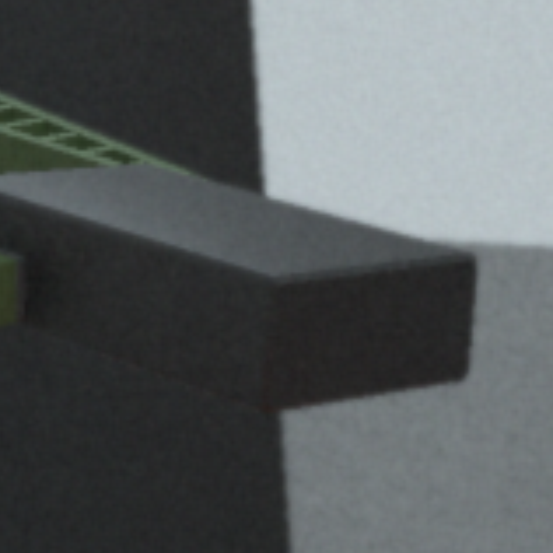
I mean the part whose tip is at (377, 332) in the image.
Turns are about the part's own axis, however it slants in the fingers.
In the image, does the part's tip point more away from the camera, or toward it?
toward
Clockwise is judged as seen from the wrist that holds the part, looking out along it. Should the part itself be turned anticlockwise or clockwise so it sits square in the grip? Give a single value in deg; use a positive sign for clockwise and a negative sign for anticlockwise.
5
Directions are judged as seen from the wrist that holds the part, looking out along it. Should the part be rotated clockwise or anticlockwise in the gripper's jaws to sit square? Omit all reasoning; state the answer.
clockwise
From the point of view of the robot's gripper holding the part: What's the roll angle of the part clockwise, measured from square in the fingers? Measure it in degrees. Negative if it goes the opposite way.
-5
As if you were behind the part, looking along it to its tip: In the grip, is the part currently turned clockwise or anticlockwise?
anticlockwise
